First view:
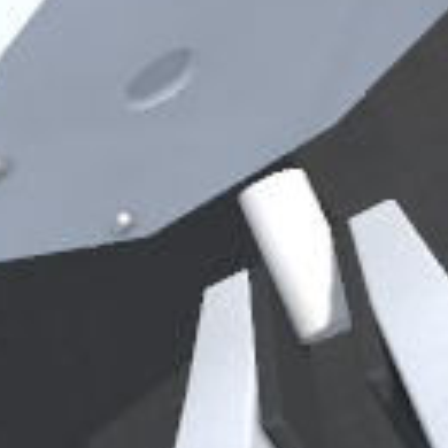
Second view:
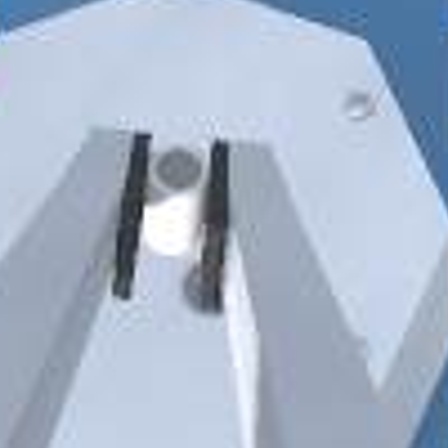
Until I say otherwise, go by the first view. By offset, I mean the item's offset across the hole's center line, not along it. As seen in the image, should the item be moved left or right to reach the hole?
Left

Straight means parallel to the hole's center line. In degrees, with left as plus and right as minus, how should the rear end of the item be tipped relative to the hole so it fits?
-12°

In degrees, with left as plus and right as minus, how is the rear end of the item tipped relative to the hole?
+12°
